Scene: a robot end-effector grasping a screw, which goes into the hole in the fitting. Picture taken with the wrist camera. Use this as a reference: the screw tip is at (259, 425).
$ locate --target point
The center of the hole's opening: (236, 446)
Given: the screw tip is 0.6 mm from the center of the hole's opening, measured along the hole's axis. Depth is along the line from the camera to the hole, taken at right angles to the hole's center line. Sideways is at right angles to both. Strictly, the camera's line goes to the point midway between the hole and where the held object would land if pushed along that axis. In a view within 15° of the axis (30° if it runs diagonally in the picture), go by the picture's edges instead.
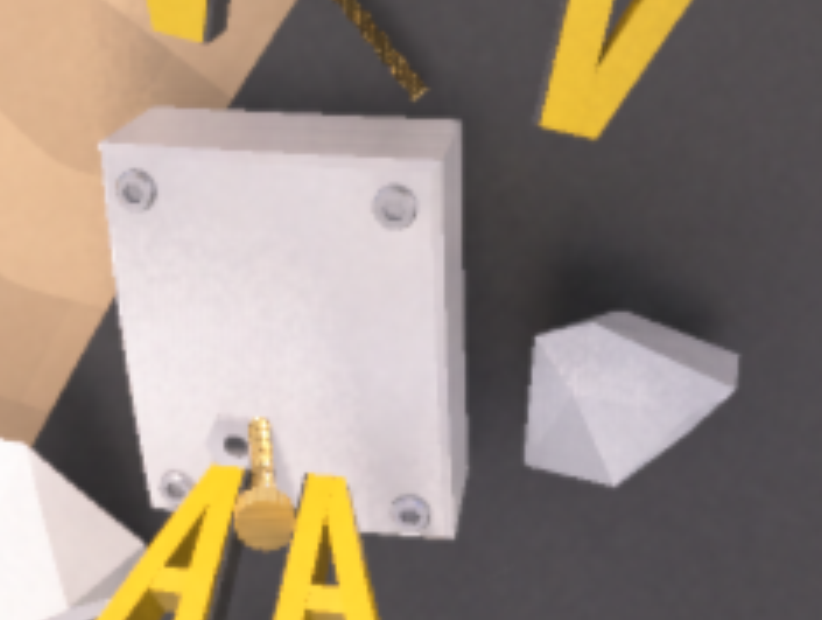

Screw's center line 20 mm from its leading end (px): (264, 508)
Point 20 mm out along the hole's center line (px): (188, 532)
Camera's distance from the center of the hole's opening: 15.0 cm
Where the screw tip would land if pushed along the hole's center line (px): (260, 423)
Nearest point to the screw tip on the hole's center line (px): (235, 448)

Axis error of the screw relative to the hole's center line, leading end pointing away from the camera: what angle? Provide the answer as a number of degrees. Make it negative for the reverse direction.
11

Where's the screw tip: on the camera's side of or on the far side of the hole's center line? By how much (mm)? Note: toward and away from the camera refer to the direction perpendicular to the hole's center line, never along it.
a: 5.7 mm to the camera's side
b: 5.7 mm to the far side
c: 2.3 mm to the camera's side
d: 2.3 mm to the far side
a

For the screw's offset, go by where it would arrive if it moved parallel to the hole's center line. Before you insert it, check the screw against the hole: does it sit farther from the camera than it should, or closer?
Closer

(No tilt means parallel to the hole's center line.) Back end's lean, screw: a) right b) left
a
